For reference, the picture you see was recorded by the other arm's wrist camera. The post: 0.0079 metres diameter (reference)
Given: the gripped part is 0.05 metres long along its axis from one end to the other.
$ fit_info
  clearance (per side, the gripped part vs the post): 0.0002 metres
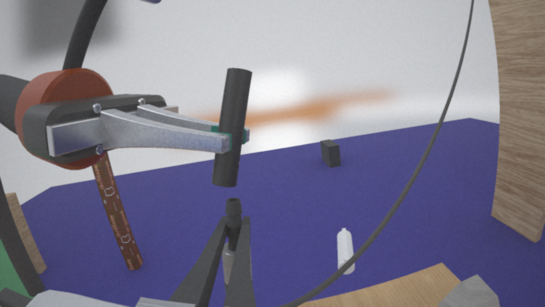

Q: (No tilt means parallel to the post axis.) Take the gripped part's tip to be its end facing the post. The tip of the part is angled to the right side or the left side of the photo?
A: It is angled to the left side.
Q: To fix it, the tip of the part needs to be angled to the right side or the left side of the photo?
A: It needs to be angled to the right side.
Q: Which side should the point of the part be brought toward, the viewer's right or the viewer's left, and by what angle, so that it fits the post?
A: The viewer's right, 9°
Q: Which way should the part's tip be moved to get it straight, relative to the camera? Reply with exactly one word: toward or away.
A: away
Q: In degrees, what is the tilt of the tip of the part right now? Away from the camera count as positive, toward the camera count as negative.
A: -7°
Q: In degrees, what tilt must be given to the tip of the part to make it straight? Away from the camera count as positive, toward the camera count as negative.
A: +7°
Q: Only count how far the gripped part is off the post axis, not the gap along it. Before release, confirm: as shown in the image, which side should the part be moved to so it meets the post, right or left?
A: Right
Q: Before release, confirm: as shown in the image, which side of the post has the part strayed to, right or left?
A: Left
